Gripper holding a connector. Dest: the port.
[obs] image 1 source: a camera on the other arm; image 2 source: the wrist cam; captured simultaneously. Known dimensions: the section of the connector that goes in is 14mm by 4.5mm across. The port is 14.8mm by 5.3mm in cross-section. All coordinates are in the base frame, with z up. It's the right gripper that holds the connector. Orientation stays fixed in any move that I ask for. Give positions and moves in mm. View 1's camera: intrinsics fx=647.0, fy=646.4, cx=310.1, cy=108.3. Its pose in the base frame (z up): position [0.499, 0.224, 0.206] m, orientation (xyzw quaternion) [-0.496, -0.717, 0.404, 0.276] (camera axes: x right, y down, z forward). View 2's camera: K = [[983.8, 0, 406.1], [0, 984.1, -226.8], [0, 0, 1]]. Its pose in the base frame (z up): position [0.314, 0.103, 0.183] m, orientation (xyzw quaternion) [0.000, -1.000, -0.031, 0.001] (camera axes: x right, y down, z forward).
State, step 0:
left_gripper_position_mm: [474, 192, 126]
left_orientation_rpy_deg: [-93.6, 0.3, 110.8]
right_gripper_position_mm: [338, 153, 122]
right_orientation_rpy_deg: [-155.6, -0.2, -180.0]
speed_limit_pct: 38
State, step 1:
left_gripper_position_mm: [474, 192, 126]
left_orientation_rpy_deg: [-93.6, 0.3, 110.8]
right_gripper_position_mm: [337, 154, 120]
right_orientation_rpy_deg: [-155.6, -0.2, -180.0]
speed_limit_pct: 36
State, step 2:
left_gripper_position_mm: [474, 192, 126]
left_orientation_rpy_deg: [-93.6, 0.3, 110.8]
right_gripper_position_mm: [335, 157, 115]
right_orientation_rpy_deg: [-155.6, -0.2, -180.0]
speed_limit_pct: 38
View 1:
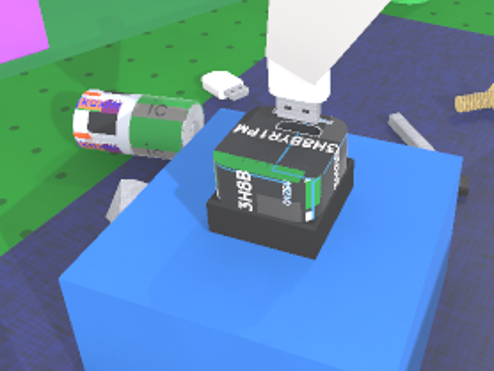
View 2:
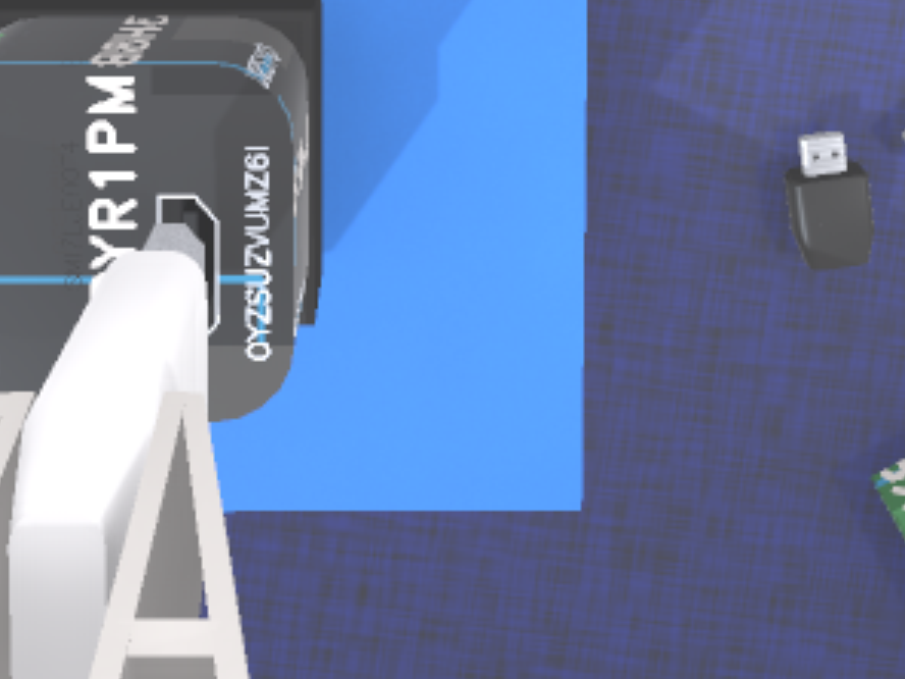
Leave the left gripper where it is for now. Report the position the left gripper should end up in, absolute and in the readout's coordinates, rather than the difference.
[474, 192, 126]
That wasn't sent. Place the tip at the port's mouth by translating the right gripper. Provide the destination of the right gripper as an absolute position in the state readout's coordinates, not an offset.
[335, 157, 111]
